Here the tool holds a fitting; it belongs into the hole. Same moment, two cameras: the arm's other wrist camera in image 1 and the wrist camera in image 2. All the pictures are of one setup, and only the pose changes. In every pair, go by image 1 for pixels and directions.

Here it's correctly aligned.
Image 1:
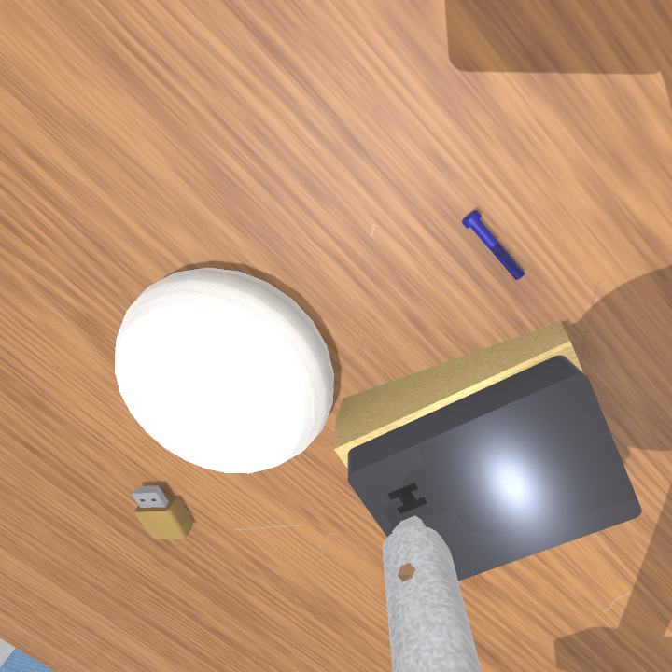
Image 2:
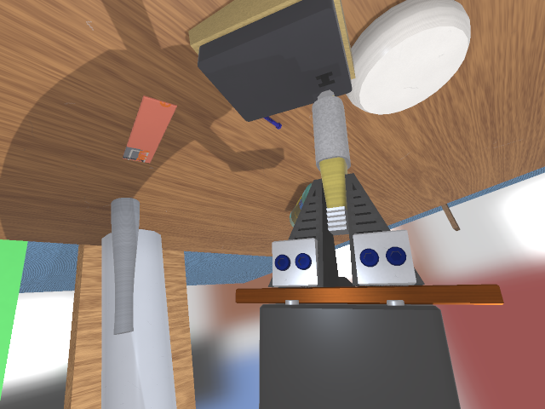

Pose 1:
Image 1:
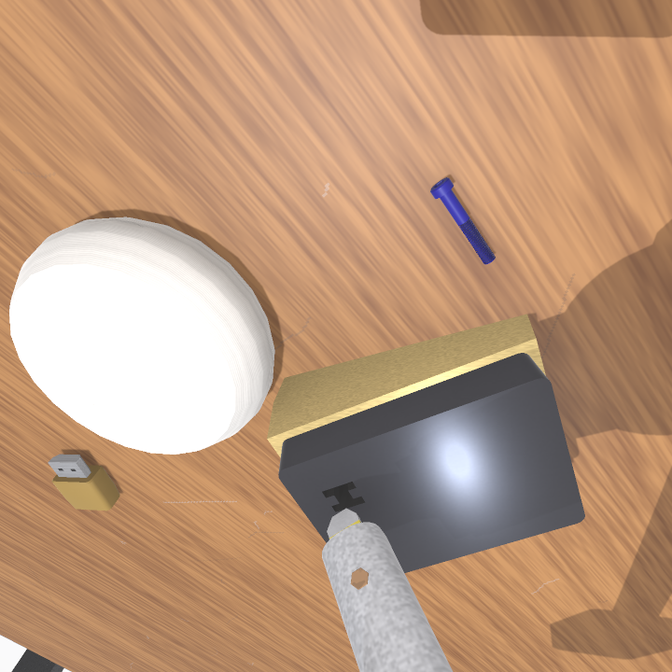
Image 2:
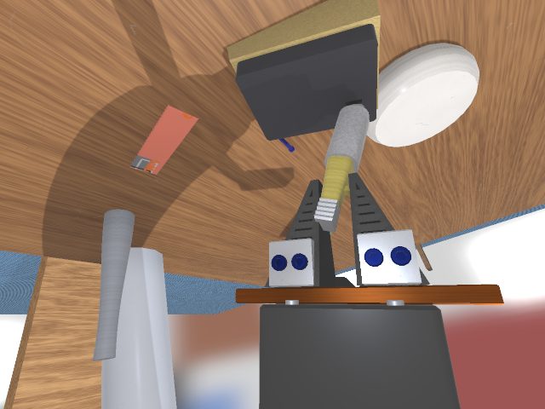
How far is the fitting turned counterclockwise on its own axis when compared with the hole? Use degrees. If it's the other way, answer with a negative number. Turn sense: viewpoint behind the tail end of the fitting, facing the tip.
+1
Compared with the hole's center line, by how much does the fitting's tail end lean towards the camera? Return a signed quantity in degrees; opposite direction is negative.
-2
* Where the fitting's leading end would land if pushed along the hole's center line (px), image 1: (342,505)

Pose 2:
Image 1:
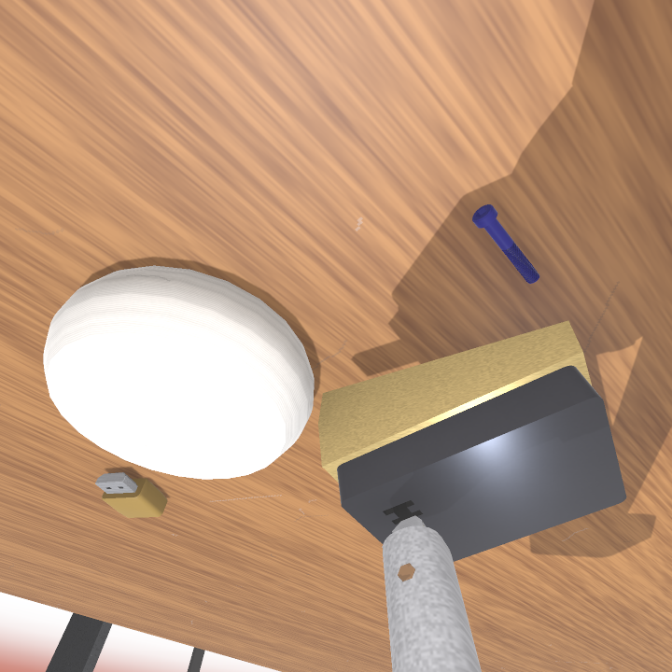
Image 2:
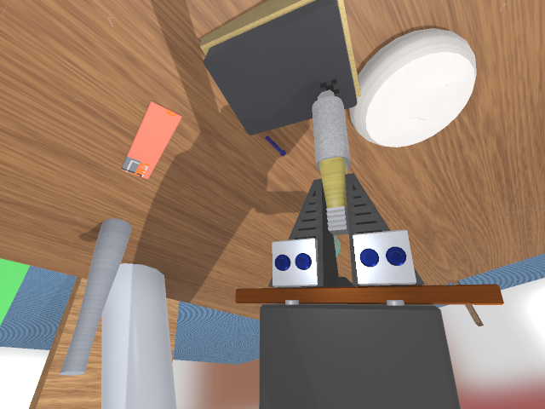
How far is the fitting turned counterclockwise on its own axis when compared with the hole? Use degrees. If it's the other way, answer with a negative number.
0
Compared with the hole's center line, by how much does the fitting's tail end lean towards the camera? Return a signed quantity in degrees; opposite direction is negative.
+16
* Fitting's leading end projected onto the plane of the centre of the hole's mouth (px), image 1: (408,510)

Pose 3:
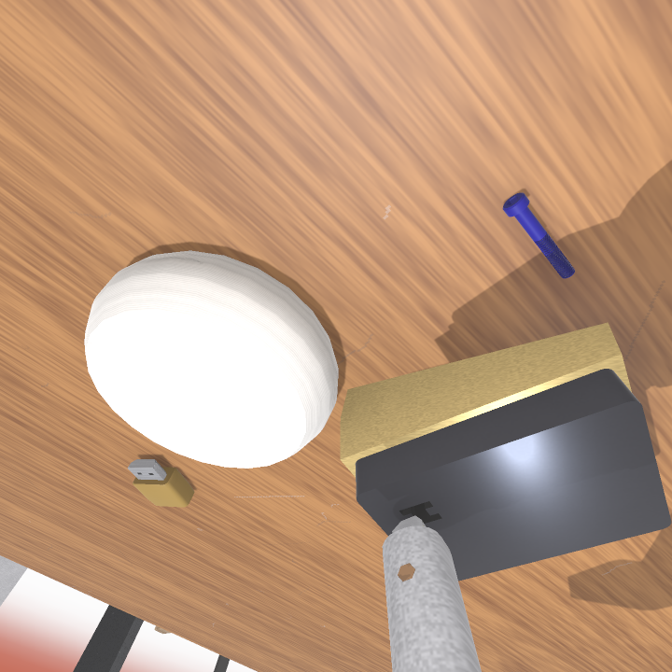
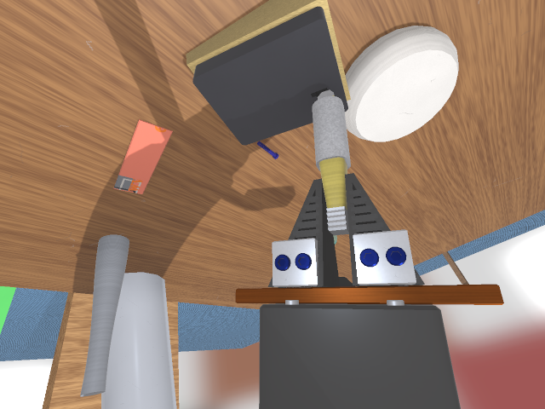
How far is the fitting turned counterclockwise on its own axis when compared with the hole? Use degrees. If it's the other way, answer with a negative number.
0
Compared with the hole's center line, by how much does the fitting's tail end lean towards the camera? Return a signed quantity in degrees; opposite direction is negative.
+12
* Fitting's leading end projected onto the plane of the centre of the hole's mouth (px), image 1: (411,520)

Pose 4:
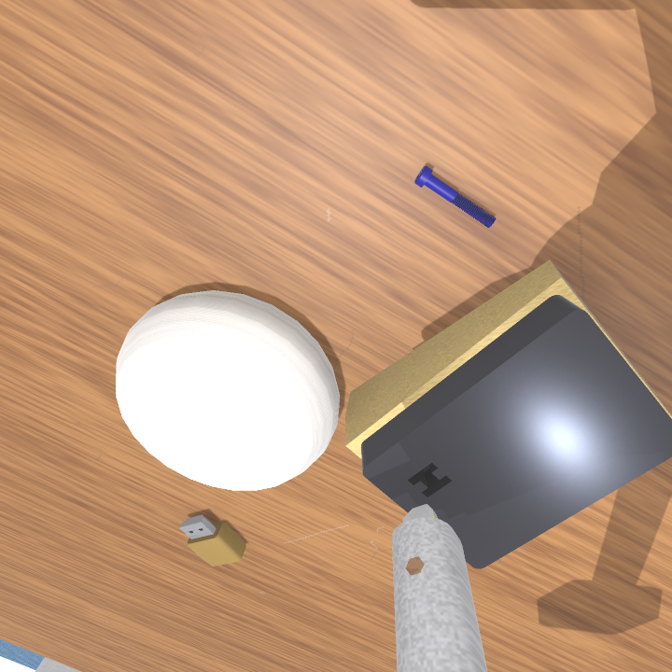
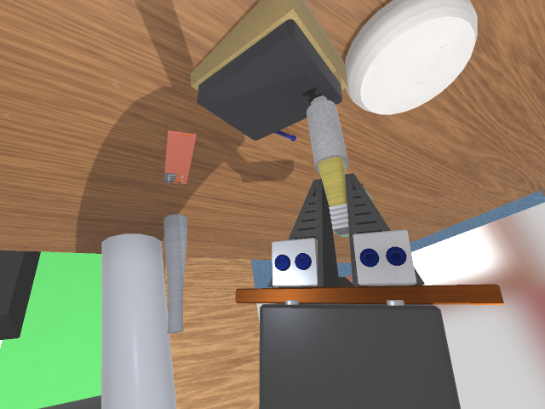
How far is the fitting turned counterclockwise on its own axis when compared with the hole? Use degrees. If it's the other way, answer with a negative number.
-14
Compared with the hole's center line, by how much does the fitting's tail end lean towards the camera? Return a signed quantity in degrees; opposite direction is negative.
-3
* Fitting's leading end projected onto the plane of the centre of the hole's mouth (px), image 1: (418,492)

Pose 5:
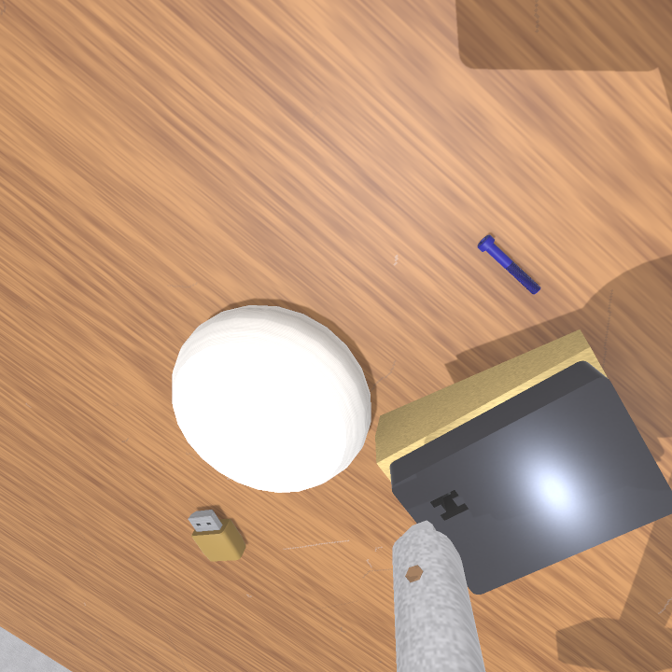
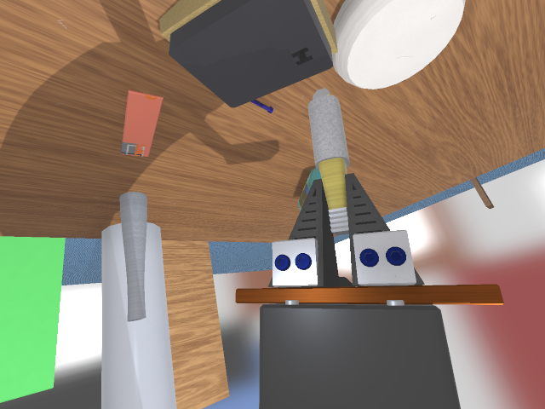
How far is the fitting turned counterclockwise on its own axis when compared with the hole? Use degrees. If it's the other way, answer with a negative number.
-5
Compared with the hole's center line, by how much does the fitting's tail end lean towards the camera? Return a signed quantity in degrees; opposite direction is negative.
0
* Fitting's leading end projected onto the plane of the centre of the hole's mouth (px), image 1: (416,488)
